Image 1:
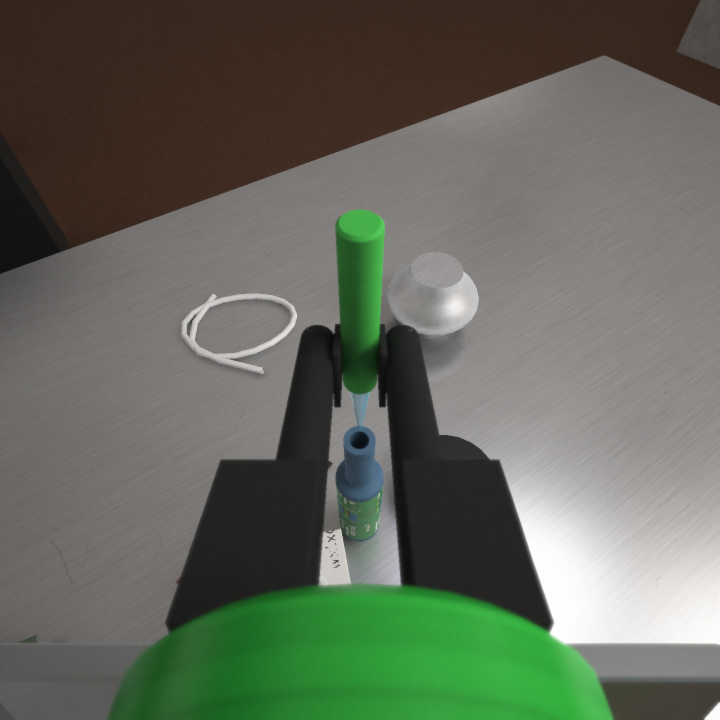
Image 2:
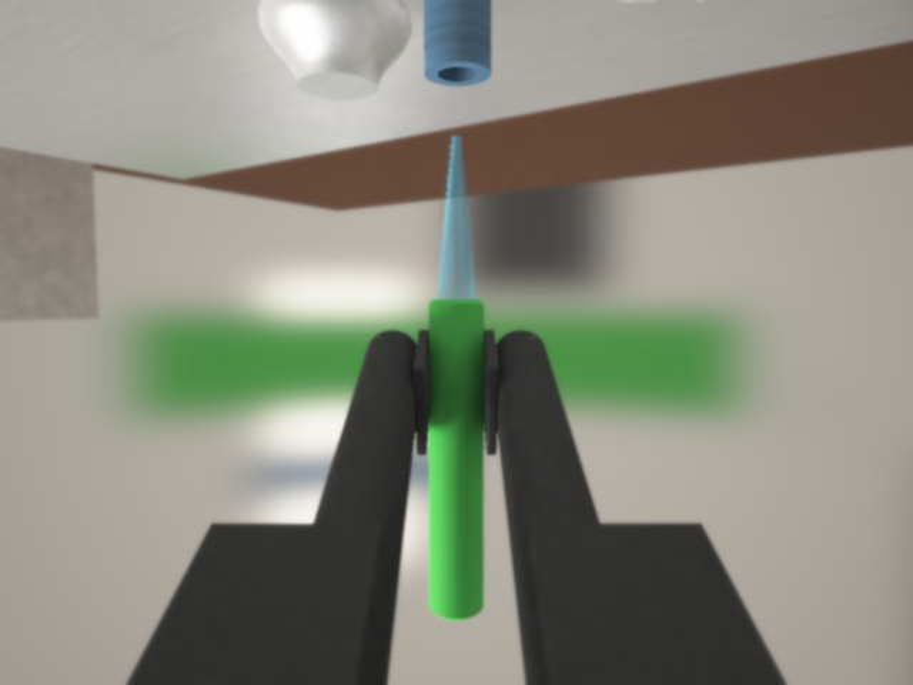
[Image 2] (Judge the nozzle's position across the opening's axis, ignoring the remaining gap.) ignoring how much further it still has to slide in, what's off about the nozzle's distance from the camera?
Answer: it's too close
